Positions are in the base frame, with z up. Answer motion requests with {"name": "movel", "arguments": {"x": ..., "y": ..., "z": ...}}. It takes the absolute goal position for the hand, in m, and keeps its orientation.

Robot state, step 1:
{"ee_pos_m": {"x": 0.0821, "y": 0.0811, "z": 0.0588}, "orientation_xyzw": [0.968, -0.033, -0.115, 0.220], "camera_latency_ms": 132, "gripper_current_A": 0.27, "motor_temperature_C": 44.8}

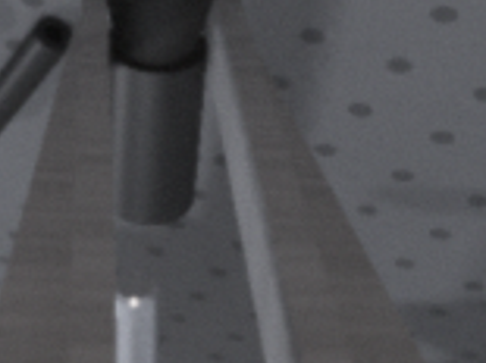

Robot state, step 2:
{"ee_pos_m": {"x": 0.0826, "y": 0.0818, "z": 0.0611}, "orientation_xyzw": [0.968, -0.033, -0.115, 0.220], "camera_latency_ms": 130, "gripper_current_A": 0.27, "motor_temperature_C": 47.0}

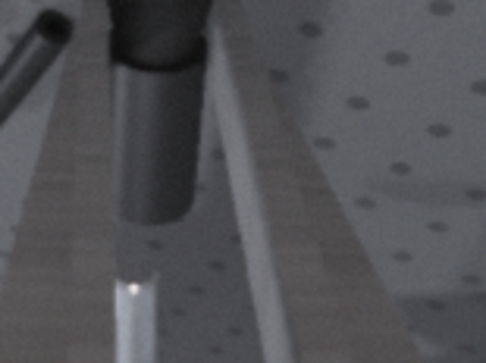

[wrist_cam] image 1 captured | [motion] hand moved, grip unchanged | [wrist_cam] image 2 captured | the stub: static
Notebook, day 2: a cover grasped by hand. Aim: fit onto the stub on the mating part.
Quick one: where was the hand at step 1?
{"x": 0.0821, "y": 0.0811, "z": 0.0588}

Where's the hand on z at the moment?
0.0611 m
